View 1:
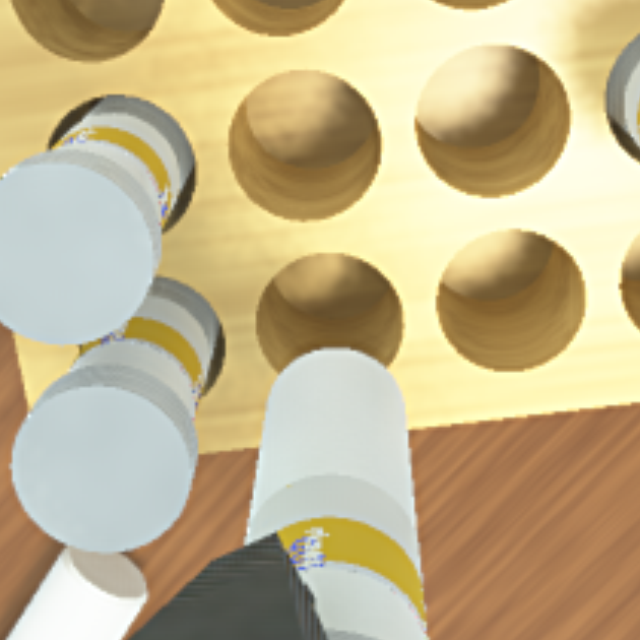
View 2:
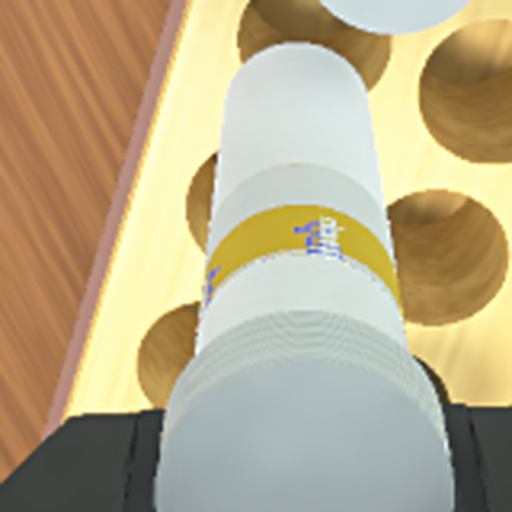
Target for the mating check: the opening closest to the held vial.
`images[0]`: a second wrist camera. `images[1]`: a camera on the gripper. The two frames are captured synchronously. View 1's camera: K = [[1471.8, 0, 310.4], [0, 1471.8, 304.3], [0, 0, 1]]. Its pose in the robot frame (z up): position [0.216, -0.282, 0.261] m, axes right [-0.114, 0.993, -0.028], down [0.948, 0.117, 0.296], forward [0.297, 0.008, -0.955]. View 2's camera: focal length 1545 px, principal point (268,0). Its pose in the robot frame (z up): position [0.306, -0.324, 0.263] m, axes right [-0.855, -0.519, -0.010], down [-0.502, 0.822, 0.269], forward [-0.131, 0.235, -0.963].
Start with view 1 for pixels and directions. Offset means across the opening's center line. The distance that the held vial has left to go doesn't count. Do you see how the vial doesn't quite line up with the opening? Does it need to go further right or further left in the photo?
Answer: It needs to go further left.
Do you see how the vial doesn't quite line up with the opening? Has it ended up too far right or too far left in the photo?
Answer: It's ended up too far right.
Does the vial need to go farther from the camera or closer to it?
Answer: Closer to the camera, by 2.2 mm.
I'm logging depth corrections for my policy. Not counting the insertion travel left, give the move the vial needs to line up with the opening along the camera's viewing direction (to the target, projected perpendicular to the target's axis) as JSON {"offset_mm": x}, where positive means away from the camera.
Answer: {"offset_mm": -2.2}
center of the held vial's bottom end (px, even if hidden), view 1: (335,410)
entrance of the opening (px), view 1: (330,324)
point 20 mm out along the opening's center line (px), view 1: (327,377)
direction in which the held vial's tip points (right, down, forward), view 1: [0.03, -0.30, 0.95]
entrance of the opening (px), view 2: (314,40)
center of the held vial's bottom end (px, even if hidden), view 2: (296,109)
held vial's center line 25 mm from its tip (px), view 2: (298,200)
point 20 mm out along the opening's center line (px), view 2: (318,93)
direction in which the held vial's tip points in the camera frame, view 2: [0.01, -0.27, 0.96]
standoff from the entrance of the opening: 25.1 mm
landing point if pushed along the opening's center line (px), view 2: (295,41)
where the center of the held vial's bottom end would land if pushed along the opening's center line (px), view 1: (338,340)
